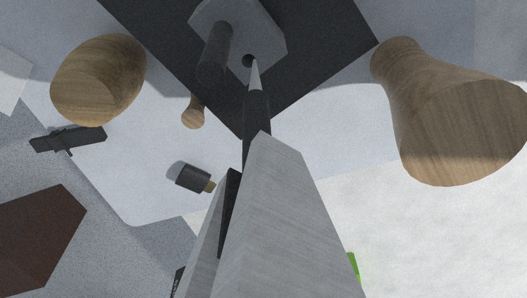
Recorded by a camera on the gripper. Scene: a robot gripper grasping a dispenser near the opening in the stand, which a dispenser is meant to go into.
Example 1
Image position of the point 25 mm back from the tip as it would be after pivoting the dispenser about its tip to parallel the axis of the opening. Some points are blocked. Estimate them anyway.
(253, 82)
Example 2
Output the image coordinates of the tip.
(254, 60)
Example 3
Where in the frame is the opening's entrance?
(248, 61)
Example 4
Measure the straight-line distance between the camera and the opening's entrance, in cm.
17.6 cm
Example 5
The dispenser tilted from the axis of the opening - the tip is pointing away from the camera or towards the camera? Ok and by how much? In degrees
7 deg towards
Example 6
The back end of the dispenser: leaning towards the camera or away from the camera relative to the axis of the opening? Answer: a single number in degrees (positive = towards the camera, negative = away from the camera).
-7
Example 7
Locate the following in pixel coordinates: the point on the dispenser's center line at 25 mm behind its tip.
(255, 89)
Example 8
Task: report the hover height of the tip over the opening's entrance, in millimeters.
11.3
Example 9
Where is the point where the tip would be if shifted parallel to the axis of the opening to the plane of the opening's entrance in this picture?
(254, 52)
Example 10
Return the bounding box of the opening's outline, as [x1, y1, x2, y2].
[241, 53, 255, 67]
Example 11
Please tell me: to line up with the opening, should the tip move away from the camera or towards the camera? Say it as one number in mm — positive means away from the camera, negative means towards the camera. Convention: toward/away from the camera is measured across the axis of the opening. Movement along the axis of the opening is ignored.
4.7
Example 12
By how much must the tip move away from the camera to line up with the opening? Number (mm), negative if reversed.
4.7
